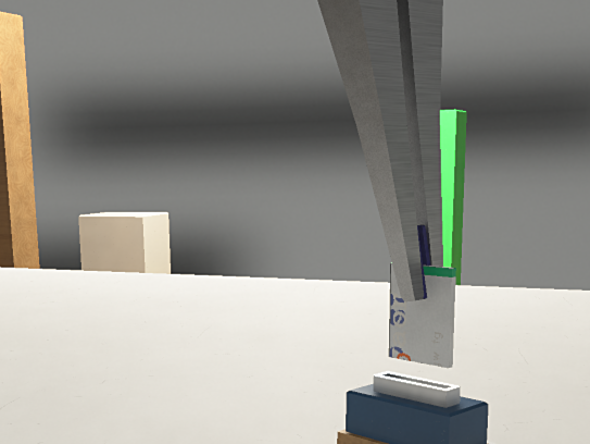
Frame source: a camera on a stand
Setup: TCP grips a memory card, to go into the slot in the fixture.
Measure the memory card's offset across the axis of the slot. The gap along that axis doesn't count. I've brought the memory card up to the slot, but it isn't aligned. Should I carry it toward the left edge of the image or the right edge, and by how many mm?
The left edge, 1 mm
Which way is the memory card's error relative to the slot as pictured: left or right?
Right
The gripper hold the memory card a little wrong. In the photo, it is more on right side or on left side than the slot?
Right side
